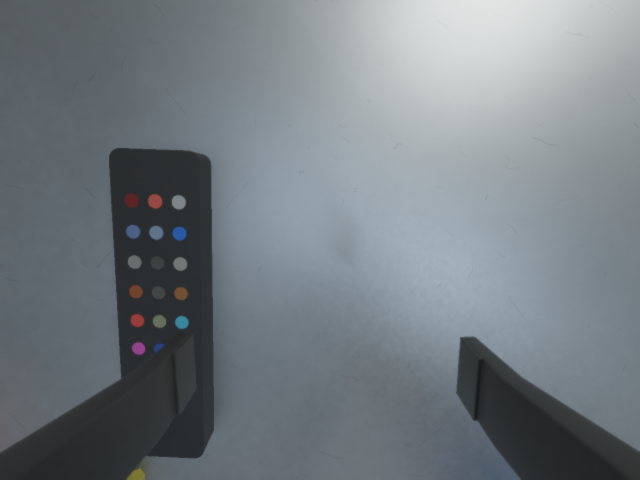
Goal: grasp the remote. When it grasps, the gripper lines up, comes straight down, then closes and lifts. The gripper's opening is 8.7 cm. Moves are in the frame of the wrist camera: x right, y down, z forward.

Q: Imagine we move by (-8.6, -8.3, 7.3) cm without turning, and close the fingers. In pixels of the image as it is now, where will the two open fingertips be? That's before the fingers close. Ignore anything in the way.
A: (85, 162) and (245, 162)

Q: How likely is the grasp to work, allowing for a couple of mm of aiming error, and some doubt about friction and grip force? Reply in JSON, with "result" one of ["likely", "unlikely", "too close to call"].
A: {"result": "likely"}

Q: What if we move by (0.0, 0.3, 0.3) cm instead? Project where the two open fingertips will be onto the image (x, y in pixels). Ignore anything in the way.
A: (198, 368) and (454, 372)

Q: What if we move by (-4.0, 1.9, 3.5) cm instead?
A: (132, 376) and (332, 379)
